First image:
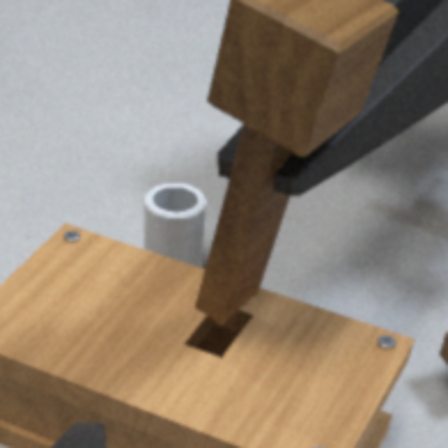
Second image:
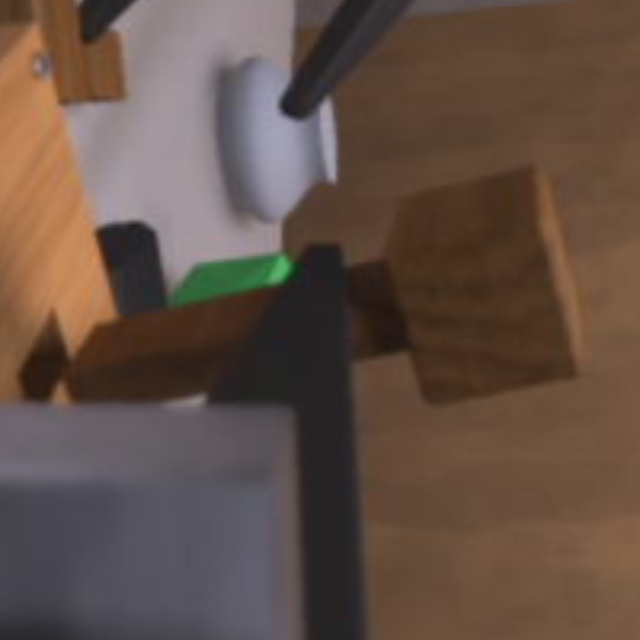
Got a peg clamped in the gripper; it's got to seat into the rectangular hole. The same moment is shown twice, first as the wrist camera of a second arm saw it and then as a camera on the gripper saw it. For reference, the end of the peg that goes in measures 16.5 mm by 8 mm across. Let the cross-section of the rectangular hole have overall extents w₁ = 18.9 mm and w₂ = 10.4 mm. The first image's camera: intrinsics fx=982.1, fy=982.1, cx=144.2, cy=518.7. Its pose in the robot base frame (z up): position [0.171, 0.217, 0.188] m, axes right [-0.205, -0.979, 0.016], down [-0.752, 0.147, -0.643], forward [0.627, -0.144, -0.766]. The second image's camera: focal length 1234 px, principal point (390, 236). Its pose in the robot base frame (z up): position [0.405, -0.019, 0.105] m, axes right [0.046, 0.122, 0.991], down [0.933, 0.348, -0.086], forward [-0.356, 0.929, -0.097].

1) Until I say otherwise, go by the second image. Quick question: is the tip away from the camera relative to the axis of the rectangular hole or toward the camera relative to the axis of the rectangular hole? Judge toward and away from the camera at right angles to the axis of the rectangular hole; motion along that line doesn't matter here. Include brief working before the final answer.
The second image: tip at (85, 372), rectangular hole at (44, 367)
The first image: tip at (226, 300), rectangular hole at (219, 329)
Let g be the gap along the axis, d the offset away from the second image's camera, and s the offset downward in the second image
s ≈ 1.2 mm
In the second image it looks 5.9 mm out along the axis: 0.93 g + 0.37 d = 5.9
In the first image it looks 1.1 mm across the axis (right is positive): -0.83 d - 0.56 s = 1.1
Solving: g = 7.2 mm, d = -2.1 mm
Answer: toward
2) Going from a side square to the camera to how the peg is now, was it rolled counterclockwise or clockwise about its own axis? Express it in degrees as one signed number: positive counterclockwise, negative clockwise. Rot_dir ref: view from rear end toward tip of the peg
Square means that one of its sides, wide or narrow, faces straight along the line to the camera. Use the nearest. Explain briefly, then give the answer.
Across its tip, its midline runs from (76, 348) to (95, 394)
Square to the camera, that would run from (80, 345) to (91, 398)
So it's rolled about 23° counterclockwise
Answer: 23
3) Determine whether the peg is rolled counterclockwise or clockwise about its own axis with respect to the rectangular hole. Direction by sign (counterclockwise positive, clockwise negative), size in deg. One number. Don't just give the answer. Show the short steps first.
Across its tip, its midline runs from (76, 348) to (95, 394)
Matched to the rectangular hole, that would run from (75, 350) to (96, 392)
So it's rolled about 8° clockwise
Answer: -8
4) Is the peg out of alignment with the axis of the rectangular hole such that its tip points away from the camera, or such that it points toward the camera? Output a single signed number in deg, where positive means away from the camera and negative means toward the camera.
5
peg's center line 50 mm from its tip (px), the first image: (283, 113)
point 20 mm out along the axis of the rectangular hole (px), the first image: (225, 260)
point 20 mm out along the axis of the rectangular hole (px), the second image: (172, 357)
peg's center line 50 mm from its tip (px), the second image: (404, 300)
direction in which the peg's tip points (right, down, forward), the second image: [-0.96, 0.22, 0.18]
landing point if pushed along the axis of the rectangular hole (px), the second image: (40, 375)
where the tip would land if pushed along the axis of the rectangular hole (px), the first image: (224, 324)
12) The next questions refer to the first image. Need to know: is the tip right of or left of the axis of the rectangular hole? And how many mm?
right, 1.1 mm
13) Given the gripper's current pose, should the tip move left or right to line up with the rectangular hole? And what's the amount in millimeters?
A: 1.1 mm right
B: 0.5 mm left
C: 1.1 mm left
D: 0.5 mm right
C
